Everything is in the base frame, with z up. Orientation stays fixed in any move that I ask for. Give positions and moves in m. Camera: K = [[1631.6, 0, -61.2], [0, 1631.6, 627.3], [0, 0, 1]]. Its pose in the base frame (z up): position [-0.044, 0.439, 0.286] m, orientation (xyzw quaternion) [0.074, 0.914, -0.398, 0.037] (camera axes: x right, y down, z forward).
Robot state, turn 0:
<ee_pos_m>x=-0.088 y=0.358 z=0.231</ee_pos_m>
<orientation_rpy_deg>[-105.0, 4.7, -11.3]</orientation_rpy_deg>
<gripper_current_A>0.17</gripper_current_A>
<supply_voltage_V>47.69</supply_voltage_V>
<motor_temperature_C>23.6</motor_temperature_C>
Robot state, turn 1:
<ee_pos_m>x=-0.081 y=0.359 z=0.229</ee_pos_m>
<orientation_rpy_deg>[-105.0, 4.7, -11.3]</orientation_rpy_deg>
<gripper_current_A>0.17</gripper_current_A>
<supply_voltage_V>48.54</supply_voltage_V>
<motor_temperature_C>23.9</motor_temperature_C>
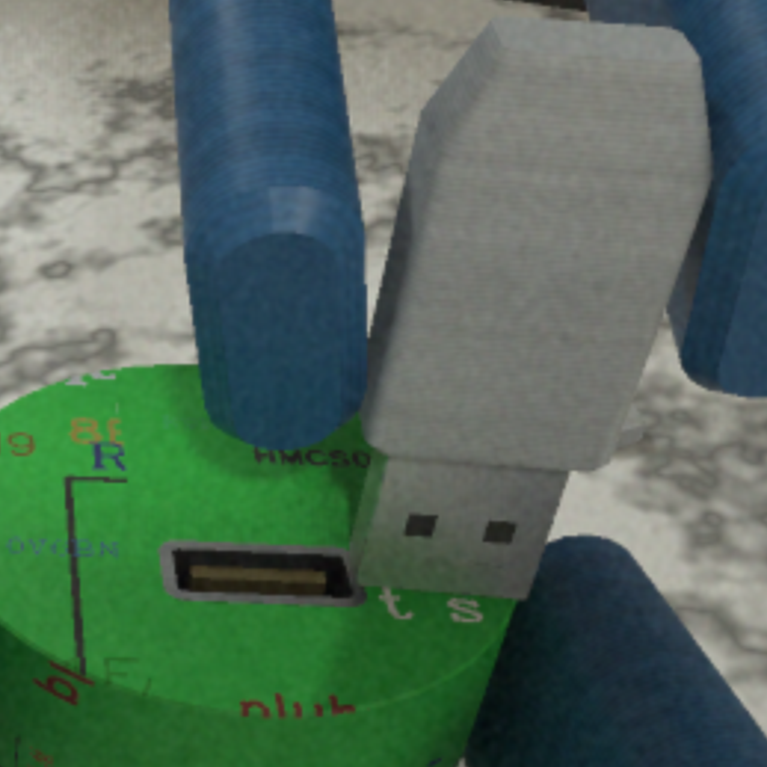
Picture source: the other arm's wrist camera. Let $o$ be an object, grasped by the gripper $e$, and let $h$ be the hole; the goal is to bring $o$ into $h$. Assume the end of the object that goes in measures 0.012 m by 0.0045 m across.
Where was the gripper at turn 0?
x=-0.088 y=0.358 z=0.231

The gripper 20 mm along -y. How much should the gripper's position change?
x=0.000 y=-0.020 z=0.000

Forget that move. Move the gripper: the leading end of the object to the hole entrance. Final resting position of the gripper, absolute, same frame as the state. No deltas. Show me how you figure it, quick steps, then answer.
Now at x=-0.081 y=0.359 z=0.229
Move by x=0.012 y=-0.001 z=0.002
x: -0.081 + 0.012 = -0.069
y: 0.359 - 0.001 = 0.358
z: 0.229 + 0.002 = 0.231
Answer: x=-0.069 y=0.358 z=0.231

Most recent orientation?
[-105.0, 4.7, -11.3]
